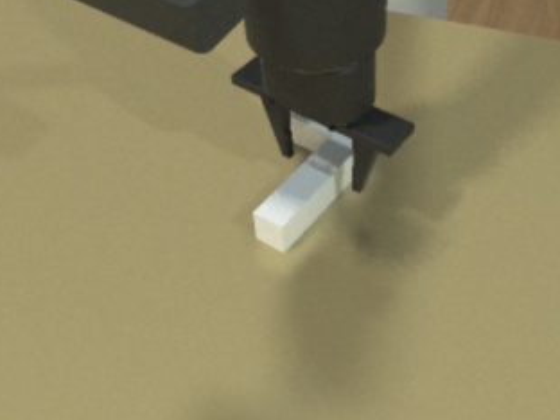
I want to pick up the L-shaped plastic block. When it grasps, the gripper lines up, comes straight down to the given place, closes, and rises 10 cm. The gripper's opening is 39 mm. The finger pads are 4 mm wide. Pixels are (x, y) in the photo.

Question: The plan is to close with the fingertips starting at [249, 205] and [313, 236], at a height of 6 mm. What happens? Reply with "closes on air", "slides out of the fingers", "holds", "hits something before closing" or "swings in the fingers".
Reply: holds
